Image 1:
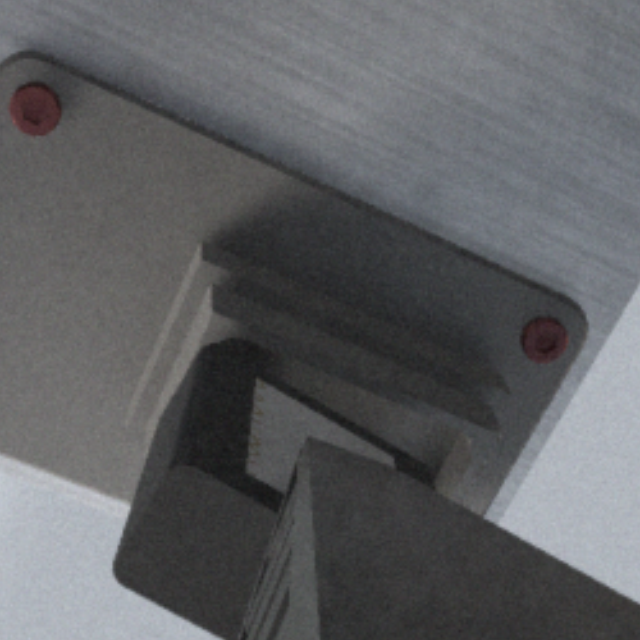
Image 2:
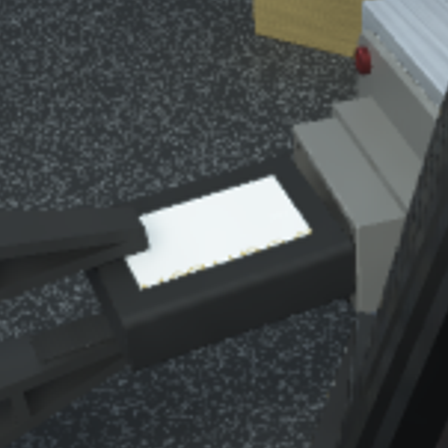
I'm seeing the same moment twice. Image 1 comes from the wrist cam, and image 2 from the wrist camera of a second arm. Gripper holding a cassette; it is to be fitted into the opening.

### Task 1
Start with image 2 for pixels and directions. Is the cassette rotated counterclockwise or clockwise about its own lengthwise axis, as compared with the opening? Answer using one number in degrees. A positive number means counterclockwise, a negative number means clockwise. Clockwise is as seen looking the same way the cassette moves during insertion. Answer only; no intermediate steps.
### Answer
-5.9

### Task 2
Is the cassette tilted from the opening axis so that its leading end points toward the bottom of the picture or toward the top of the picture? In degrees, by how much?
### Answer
up, 5.9°

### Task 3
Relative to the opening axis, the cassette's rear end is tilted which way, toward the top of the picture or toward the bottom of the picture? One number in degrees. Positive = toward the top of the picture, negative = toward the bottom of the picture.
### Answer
-5.9

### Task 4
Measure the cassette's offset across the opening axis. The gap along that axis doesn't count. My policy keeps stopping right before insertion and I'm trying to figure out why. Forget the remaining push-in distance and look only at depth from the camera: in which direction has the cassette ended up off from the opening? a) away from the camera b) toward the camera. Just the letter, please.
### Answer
b

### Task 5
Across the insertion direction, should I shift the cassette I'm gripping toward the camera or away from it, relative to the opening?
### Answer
I should shift it away from the camera.

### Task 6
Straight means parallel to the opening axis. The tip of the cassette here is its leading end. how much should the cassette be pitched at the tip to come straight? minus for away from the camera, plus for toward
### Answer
+2.7°

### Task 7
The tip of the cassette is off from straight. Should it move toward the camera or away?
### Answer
toward

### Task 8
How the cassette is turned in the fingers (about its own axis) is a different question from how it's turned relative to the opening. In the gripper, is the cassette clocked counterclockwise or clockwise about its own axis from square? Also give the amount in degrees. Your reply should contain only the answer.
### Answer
clockwise, 10.4°
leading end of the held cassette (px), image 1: (295, 451)
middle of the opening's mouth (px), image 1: (324, 445)
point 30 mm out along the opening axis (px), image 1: (351, 574)
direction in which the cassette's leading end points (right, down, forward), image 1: [0.01, -0.39, 0.92]
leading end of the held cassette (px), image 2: (319, 221)
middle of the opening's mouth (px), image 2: (323, 216)
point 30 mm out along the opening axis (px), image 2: (159, 251)
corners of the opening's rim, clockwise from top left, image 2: (295, 137), (353, 230), (354, 301), (298, 205)
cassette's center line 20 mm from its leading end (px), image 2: (213, 256)
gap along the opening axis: 2 mm
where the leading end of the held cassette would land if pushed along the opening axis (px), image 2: (329, 219)
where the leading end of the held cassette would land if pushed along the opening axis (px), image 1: (294, 445)

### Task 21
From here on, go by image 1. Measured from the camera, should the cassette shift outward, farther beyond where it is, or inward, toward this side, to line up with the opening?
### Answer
Outward

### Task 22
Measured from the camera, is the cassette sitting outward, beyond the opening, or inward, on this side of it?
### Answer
Inward

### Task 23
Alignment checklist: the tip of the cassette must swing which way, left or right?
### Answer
left

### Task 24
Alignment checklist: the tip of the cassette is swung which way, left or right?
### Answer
right
